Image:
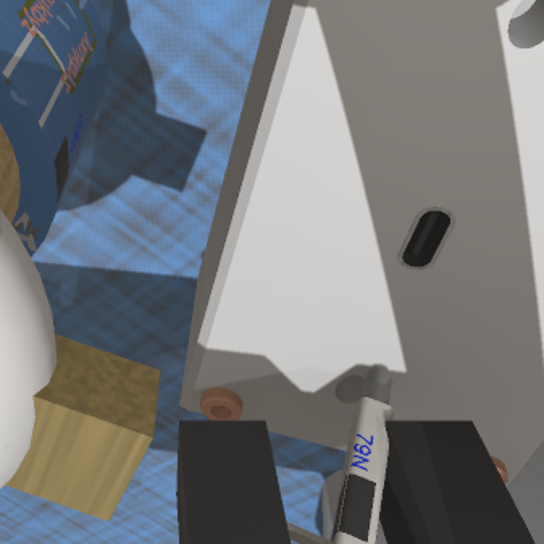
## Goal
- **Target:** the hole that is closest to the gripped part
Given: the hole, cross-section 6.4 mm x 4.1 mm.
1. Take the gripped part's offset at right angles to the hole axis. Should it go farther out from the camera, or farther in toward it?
Farther out from the camera, 3.1 mm.

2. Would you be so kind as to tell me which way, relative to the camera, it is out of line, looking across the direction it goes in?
Toward the camera

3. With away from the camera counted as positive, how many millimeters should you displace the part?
3.1 mm

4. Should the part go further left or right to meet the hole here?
left

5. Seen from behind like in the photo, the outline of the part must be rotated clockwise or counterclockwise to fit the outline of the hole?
clockwise

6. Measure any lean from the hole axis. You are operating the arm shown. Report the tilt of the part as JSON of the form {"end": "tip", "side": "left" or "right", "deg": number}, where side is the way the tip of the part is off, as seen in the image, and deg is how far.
{"end": "tip", "side": "right", "deg": 13}
